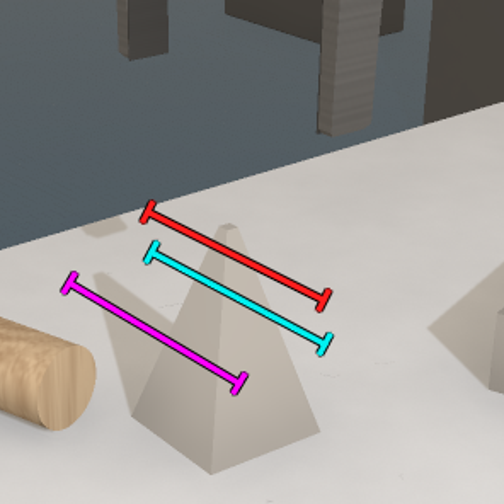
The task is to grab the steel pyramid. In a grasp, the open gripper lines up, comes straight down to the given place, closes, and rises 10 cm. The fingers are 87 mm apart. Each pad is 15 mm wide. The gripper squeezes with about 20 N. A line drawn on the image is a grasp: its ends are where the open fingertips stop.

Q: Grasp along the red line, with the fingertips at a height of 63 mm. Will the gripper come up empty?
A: No
